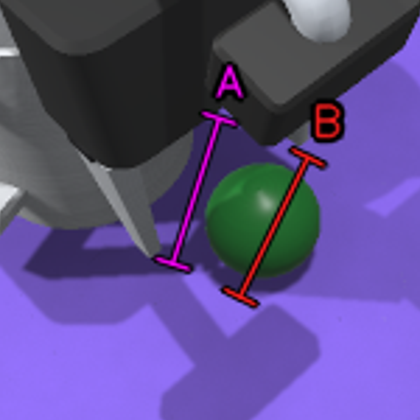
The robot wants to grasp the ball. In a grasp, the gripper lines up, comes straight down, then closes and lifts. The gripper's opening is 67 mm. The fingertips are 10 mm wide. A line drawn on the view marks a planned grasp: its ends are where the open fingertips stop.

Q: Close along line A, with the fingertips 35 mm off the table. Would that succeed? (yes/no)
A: no
